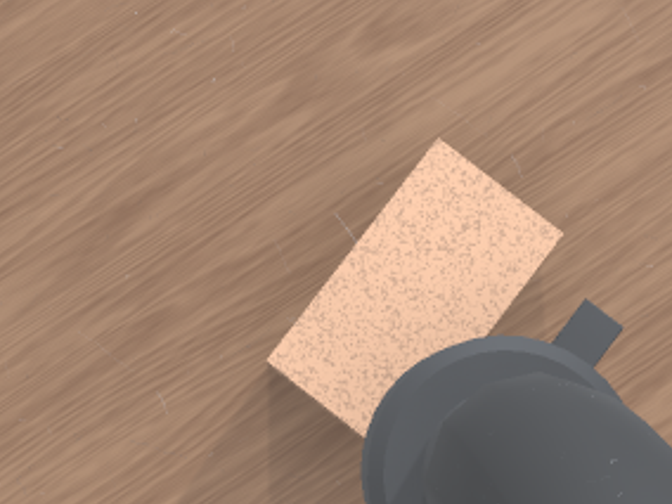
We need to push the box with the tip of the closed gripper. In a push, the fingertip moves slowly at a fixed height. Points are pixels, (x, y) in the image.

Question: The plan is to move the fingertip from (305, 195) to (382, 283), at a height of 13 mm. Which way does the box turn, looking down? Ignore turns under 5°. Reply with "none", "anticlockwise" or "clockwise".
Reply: none
